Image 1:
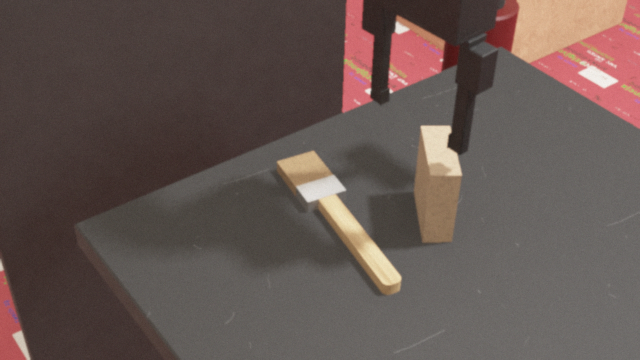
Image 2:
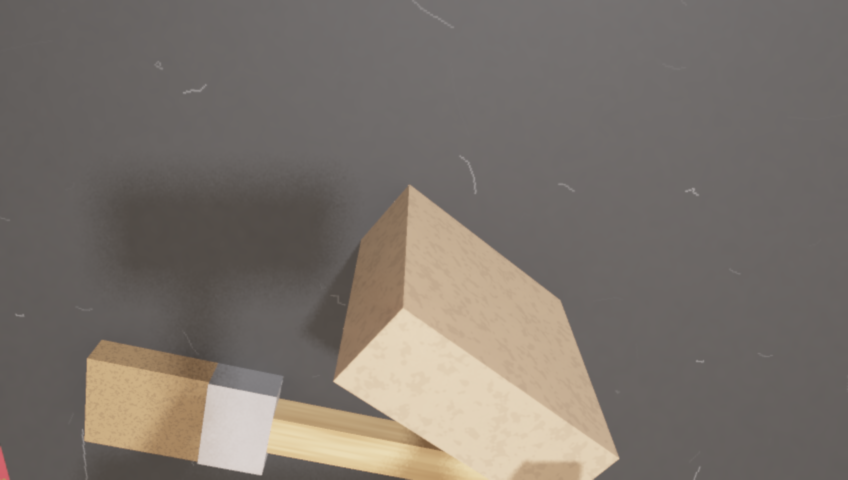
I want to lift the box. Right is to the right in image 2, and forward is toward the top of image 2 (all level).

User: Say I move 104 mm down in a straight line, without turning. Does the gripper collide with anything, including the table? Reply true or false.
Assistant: true
